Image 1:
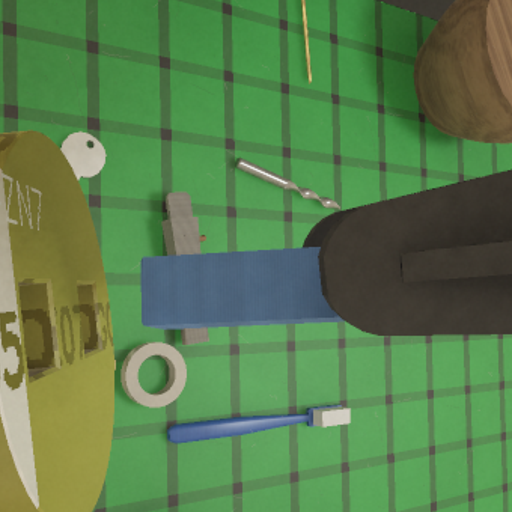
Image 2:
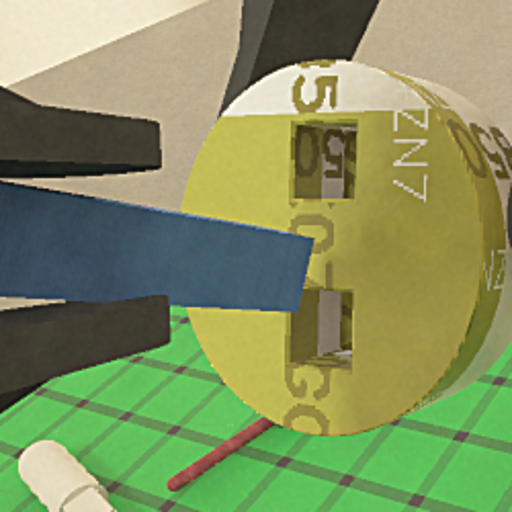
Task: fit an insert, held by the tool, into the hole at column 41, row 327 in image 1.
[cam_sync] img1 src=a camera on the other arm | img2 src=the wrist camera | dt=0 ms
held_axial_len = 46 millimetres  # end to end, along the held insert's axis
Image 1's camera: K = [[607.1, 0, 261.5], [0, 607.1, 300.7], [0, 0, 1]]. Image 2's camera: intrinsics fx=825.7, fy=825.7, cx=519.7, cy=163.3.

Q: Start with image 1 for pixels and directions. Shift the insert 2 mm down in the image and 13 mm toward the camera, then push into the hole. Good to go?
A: No. Swing the insert's back end 3° up in the image and 9° away from the camera, pivoting on its tip. Turn it 8° counterclockwise, as seen from its back end. Then make that move, and push it straight in.

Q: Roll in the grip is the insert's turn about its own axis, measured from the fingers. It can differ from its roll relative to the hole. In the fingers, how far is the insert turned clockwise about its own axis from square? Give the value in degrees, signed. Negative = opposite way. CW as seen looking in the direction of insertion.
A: +12
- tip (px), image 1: [150, 295]
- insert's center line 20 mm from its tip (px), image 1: [309, 287]
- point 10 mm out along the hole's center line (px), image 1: [136, 317]
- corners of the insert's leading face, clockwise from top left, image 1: [140, 261], [158, 270], [159, 326], [141, 322]
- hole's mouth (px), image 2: [322, 160]
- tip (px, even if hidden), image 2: [281, 268]
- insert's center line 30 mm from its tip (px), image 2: [21, 238]
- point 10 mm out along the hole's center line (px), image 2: [267, 156]
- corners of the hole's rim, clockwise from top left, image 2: [293, 124], [354, 122], [353, 199], [291, 198]
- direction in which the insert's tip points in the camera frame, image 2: [0.45, 0.19, 0.87]
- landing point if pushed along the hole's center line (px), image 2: [335, 262]
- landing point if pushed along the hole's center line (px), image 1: [72, 303]

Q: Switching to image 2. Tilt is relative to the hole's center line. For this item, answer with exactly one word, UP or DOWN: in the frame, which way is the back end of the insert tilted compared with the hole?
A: UP

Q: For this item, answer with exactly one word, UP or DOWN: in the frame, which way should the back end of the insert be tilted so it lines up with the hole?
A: DOWN

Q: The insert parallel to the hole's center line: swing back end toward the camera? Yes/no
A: yes

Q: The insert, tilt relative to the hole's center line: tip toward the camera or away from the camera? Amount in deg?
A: toward, 3°
